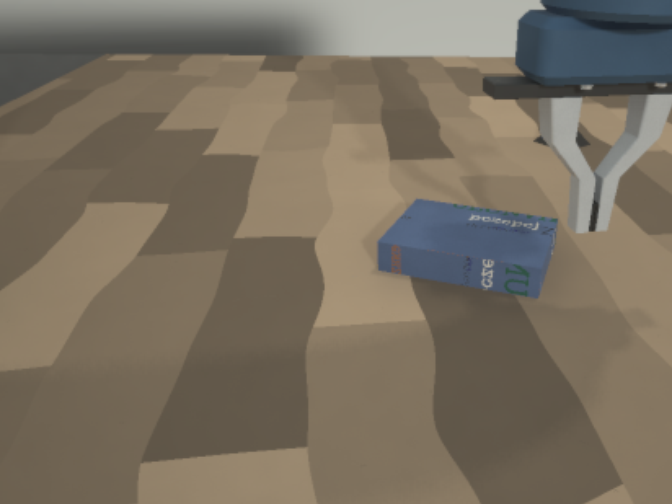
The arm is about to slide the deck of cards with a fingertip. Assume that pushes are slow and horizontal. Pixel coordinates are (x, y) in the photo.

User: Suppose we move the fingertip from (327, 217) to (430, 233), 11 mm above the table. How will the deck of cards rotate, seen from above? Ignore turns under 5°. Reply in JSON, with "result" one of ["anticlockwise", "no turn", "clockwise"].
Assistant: {"result": "no turn"}

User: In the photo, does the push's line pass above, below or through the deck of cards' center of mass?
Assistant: Through it

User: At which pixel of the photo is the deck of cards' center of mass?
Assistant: (471, 243)

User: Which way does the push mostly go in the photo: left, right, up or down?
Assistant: right
